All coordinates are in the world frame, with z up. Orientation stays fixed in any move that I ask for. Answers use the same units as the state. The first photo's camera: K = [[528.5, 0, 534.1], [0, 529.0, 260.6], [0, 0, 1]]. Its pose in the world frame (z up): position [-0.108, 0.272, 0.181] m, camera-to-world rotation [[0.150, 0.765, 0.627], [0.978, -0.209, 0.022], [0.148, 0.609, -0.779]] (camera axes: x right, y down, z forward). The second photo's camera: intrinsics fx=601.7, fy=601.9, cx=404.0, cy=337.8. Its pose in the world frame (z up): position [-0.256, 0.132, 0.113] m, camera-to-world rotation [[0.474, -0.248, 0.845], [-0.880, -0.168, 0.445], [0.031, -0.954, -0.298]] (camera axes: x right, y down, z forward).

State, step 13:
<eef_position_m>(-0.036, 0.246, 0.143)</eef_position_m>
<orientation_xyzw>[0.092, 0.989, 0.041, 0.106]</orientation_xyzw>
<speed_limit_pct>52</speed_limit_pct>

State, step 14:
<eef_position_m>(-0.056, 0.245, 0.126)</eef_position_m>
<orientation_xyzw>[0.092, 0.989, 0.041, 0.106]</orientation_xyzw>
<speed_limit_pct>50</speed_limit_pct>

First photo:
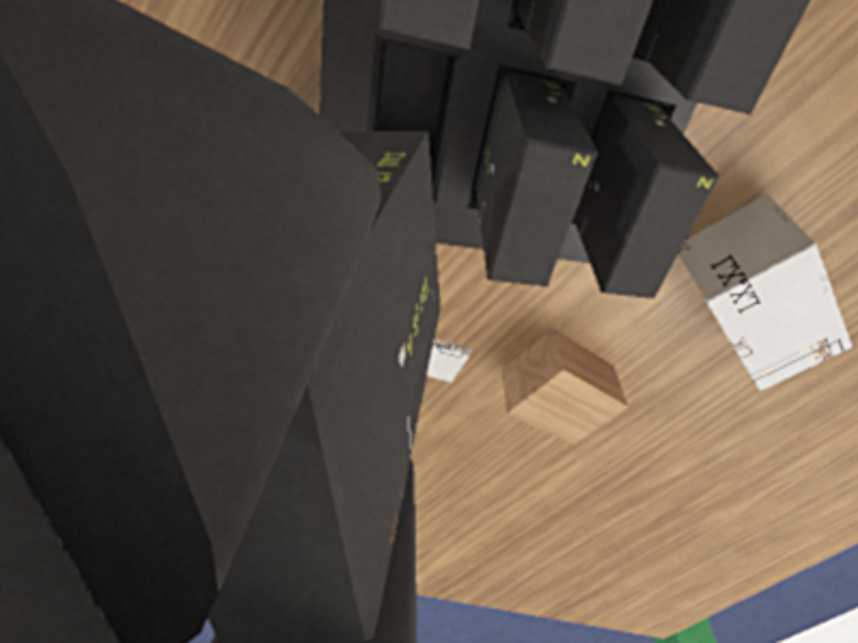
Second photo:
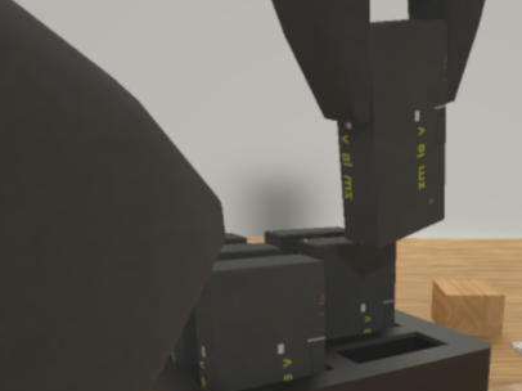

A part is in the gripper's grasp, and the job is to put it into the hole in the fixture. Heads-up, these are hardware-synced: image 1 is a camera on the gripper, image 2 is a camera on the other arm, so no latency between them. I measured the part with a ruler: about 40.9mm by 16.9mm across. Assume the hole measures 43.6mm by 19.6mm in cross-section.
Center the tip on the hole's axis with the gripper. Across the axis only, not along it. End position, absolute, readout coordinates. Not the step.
(-0.057, 0.246, 0.126)

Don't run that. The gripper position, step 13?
(-0.036, 0.246, 0.143)

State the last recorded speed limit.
50%
